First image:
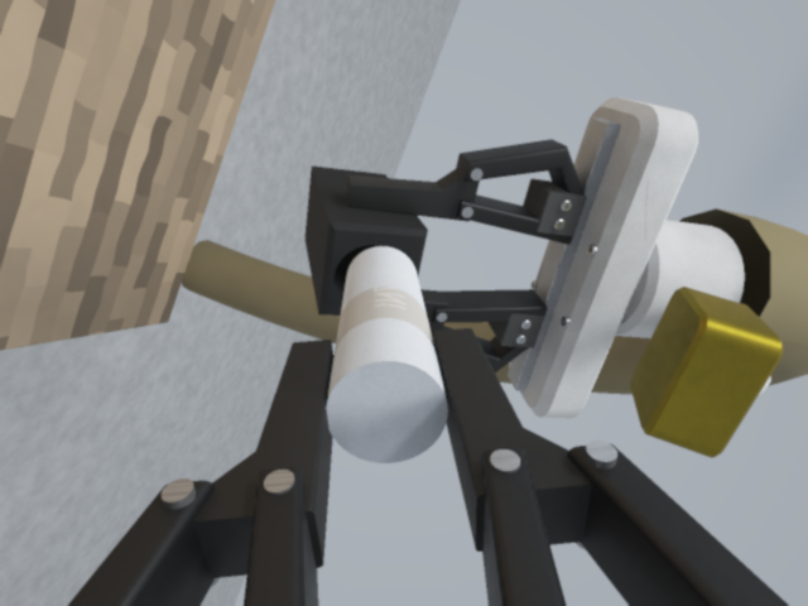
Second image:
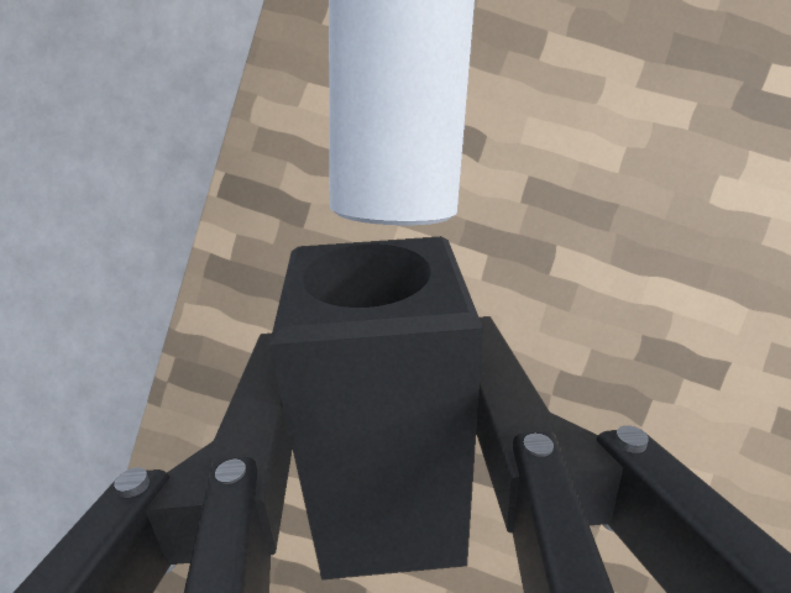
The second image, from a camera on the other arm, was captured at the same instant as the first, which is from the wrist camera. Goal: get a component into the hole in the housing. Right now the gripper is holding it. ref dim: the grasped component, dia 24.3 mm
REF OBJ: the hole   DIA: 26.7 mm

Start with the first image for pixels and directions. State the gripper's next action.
Swing the component's back end 8° right and 11° away from the camera, pivoting on its tip. Shift the component 4 mm left and 5 mm away from the camera. Then push it straight in.
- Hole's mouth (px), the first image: (369, 278)
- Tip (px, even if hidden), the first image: (381, 279)
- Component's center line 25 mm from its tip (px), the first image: (383, 308)
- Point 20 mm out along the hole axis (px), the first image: (380, 304)
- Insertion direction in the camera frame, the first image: [-0.23, -0.48, 0.85]
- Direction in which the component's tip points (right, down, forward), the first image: [-0.05, -0.38, 0.92]
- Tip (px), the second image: (393, 213)
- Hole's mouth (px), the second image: (366, 272)
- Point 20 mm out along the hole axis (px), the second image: (358, 178)
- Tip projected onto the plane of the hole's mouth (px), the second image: (395, 272)
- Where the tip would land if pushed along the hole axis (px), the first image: (374, 263)
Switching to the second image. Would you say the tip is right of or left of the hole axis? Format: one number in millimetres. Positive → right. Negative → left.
6
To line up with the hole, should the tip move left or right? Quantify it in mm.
6 mm left
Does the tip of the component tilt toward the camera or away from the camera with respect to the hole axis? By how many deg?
12° toward
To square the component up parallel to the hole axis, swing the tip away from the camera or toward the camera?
Away
